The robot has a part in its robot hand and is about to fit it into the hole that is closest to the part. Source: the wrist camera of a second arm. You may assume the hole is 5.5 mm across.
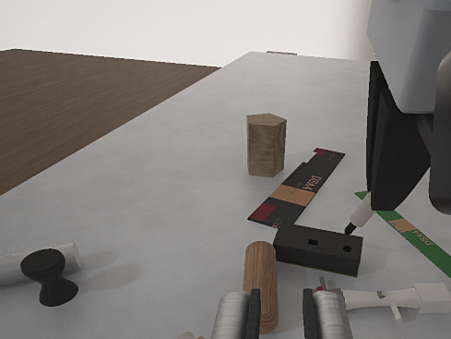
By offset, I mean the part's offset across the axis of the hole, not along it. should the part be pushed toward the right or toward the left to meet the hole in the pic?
toward the right

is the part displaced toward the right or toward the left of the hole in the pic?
toward the left

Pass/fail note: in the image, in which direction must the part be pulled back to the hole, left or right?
Right

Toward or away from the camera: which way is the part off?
Away from the camera

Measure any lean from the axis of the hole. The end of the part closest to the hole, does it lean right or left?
It leans left.

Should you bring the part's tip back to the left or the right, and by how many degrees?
The right, 20°

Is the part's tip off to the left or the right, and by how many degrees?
The left, 20°
